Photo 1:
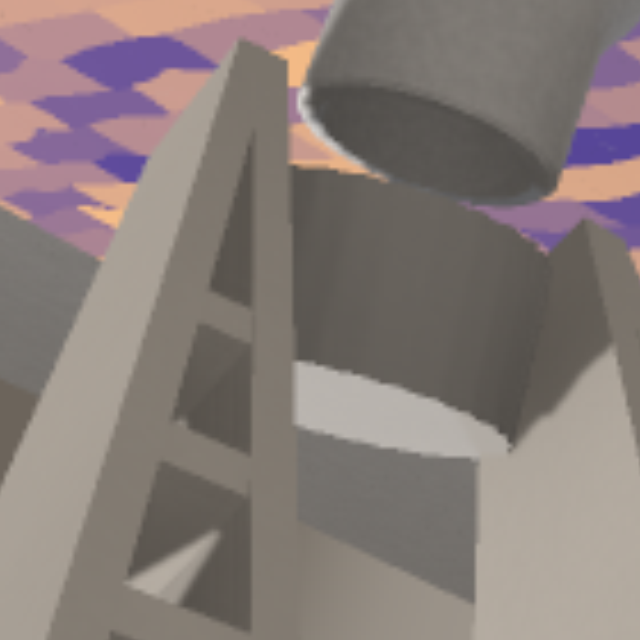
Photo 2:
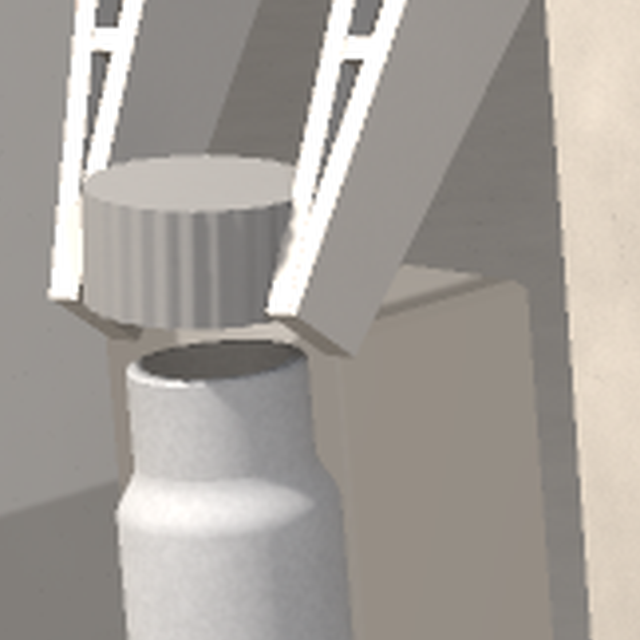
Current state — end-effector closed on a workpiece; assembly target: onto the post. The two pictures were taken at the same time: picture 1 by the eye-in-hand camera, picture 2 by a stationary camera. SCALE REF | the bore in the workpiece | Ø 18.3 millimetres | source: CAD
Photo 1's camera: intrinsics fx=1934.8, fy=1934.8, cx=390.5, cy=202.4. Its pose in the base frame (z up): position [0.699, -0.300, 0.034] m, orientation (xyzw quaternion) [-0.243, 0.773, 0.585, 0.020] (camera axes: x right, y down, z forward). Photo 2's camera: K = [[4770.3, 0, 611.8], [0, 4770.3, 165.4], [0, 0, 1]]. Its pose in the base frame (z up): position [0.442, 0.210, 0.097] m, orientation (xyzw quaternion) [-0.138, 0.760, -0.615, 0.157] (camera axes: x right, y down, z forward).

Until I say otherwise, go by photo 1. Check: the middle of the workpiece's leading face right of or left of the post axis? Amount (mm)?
1.1 mm left
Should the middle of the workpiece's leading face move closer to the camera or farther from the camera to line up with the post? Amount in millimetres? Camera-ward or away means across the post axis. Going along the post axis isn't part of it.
0.0 mm
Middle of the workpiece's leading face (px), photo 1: [378, 230]
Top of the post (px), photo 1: [424, 148]
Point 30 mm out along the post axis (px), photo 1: [268, 593]
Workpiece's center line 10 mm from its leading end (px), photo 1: [339, 381]
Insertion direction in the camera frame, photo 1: [0.32, -0.89, 0.31]
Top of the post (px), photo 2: [216, 360]
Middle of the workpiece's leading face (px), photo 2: [200, 298]
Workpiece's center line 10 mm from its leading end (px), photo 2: [199, 198]
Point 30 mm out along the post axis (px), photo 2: [190, 59]
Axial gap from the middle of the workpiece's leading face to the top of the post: 6.3 mm
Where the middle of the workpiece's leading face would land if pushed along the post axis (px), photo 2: [206, 360]
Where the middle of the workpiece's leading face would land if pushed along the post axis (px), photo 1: [409, 143]
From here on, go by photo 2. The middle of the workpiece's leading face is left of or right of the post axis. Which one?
Left
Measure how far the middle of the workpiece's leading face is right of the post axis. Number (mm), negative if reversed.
-1.0
